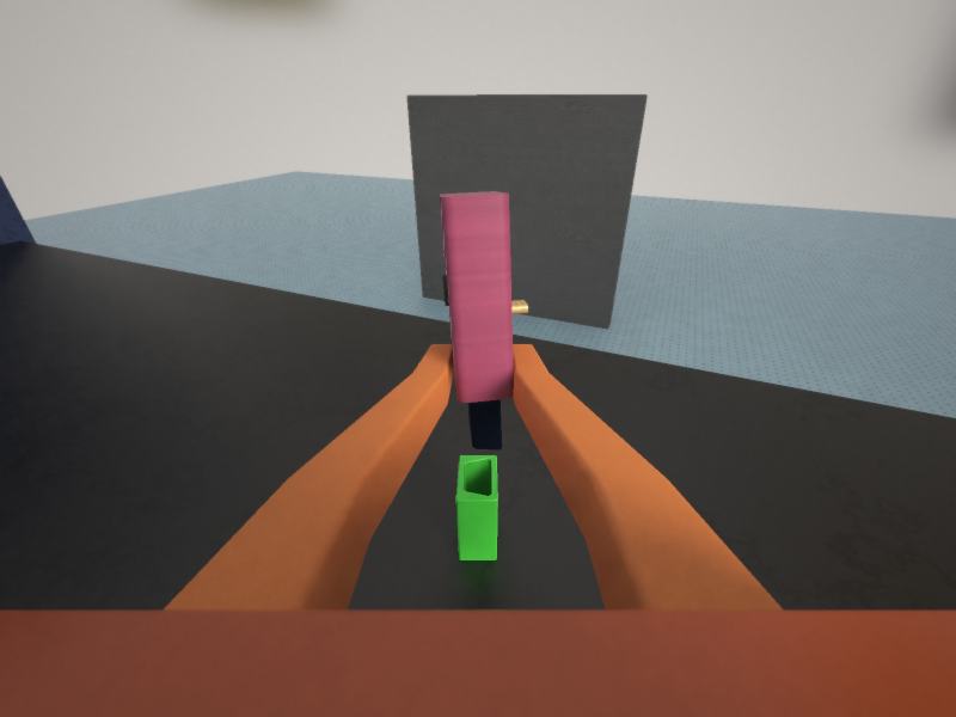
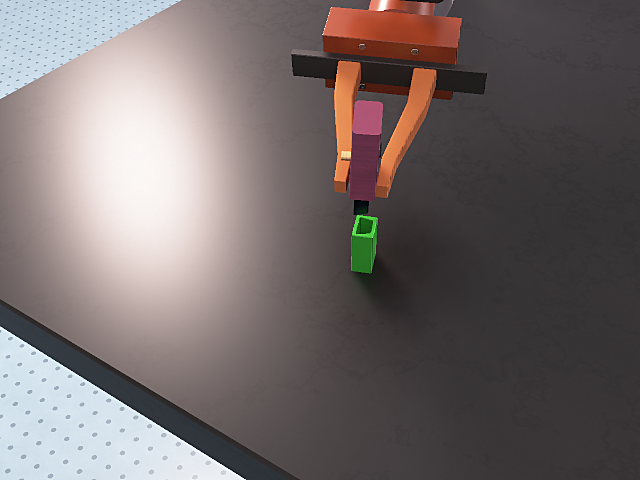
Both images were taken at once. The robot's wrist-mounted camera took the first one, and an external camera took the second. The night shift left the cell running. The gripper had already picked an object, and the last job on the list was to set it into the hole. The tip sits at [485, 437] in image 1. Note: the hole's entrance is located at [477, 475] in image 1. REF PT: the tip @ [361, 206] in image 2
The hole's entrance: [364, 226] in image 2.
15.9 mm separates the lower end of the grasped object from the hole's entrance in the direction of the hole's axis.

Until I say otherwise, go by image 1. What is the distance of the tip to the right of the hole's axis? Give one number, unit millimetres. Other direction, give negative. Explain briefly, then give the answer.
Tip at [485, 437], hole at [477, 475]
Gap along the axis ≈ 15.9 mm
Pushed straight in, it lands at [485, 474]
Its miss has a component of 7.6 px right
Scale that way ≈ 3.02 px/mm
Offset = 7.6 / 3.02 = 2.5 mm
=> 2.5
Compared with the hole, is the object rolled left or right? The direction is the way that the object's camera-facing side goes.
right
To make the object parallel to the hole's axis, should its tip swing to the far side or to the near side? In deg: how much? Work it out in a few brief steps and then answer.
If it were straight, the object would be seen about 49° from end-on
It's seen about 57° from end-on
Its top leans 57 - 49 = 8° to the far side, so its tip points to the near side
=> far side, 8 degrees
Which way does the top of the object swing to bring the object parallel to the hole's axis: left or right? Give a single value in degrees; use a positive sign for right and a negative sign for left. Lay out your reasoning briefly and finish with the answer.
Tip at [485, 437]
50 mm back along its center line: [476, 278]
If it were straight, that would be at [484, 286]
The difference has a component of 8.9 px left
At about 3.82 px/mm, that's 8.9 / 3.82 = 2.3 mm
Its top leans asin(2.3 / 50) = 3° that way, so its tip points right
=> 3
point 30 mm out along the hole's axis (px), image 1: [476, 402]
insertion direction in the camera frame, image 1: [0.00, 0.86, 0.51]
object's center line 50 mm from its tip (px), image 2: [365, 146]
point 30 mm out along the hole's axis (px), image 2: [366, 187]
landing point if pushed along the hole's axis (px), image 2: [360, 226]
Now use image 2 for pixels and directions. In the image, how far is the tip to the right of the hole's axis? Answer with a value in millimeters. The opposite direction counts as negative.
-2.6
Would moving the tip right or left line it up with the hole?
right
